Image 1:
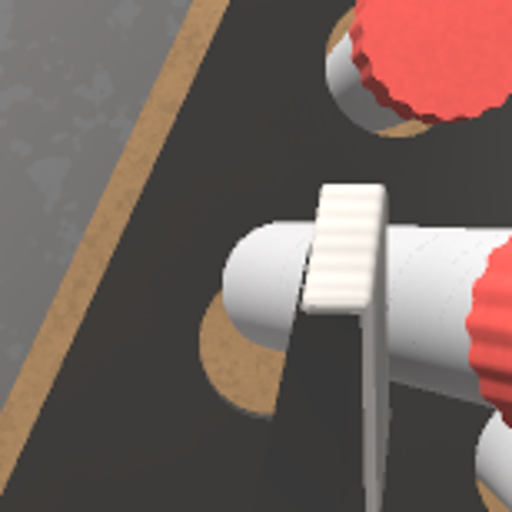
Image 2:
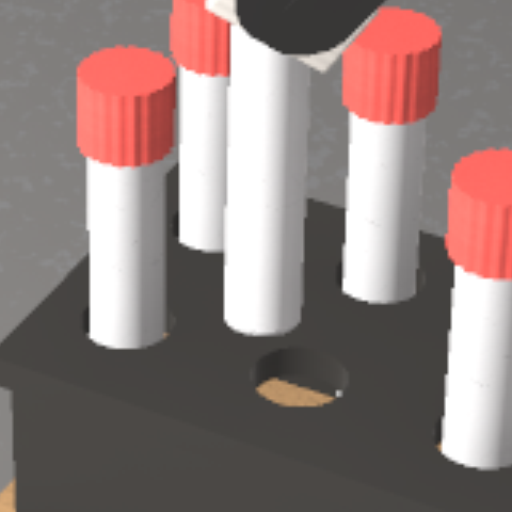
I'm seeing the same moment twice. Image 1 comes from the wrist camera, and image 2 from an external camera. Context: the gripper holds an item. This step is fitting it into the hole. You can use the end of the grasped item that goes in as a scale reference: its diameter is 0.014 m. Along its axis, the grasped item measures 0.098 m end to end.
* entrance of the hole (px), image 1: [274, 342]
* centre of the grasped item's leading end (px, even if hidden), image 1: [280, 285]
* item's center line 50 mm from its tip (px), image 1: [427, 306]
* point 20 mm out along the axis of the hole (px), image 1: [280, 355]
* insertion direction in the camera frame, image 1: [-0.13, 0.16, 0.98]
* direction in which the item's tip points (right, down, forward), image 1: [-0.35, 0.15, 0.93]
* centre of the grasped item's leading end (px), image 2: [262, 321]
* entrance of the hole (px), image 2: [299, 376]
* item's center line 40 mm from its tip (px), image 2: [268, 110]
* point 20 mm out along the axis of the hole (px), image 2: [302, 286]
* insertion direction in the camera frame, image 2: [0.00, 0.87, 0.50]
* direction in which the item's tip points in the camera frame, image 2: [-0.02, 0.96, 0.29]
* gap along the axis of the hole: 11.7 mm
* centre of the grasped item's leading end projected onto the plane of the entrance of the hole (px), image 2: [260, 374]
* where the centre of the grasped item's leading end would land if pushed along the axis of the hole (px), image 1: [276, 280]
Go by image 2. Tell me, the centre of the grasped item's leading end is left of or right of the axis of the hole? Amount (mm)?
left, 7.0 mm
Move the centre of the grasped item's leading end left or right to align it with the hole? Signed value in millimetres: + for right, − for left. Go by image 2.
7.0
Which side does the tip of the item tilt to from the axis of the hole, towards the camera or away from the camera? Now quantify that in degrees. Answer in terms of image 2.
towards, 13°
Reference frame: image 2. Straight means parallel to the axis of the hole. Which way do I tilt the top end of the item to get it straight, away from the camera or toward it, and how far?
Toward the camera, 13 degrees
